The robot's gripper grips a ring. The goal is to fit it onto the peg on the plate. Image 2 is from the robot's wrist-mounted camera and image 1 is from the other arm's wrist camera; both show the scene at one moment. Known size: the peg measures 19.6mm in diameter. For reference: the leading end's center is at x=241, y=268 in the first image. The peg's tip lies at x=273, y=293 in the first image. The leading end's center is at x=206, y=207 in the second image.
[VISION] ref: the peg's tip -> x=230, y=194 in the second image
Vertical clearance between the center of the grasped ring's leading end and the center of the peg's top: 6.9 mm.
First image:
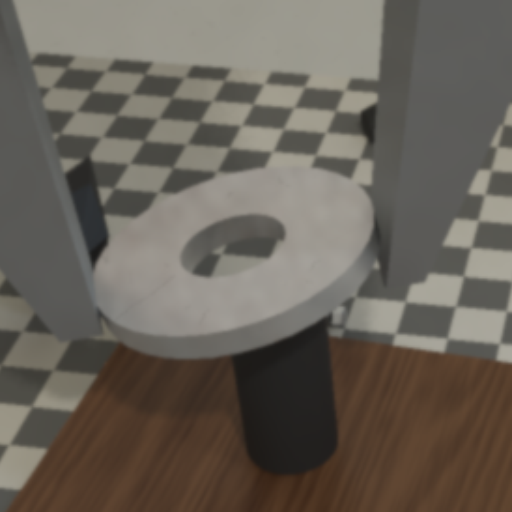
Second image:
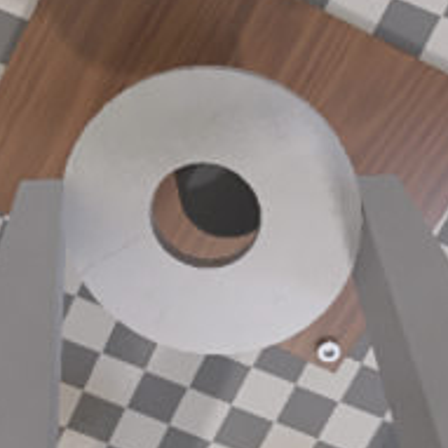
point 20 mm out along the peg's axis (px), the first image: x=262, y=205
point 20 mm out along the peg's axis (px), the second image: x=245, y=235
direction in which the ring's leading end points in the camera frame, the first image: [0.18, 0.73, 0.65]
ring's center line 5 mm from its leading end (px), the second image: x=204, y=215
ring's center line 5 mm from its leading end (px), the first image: x=233, y=246
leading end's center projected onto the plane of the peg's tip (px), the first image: x=246, y=297
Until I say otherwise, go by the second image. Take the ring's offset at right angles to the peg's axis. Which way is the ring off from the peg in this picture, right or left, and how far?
Left, 5 mm
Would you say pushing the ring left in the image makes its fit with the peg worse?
Yes
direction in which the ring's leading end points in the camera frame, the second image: [0.25, -0.19, 0.95]
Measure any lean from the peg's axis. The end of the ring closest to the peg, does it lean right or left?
It leans right.
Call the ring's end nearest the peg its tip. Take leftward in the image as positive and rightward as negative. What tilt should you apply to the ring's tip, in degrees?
9°
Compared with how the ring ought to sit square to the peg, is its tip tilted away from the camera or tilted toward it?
Away from the camera
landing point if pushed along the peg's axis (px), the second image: x=203, y=194
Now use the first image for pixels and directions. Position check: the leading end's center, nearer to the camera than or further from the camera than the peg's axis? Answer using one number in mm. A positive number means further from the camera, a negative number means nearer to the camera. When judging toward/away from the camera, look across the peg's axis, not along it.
0
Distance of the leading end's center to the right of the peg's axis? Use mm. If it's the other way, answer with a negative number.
-5
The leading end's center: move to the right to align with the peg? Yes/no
yes
